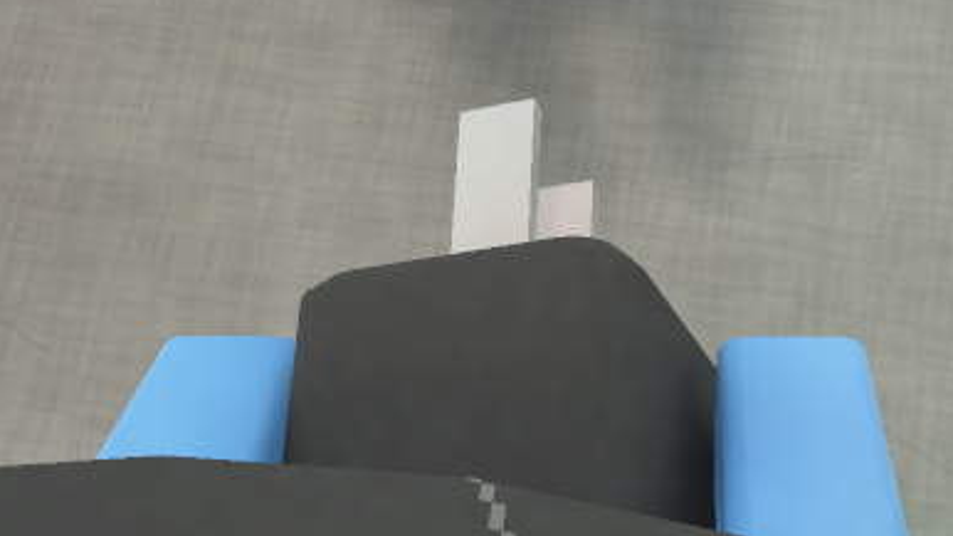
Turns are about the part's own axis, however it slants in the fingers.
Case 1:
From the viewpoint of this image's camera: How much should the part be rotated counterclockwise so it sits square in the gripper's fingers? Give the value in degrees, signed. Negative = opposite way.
-18
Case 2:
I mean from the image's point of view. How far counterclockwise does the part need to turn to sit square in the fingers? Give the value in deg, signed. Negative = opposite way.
-18
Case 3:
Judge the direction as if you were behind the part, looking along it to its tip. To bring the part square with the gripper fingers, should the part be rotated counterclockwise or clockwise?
Clockwise
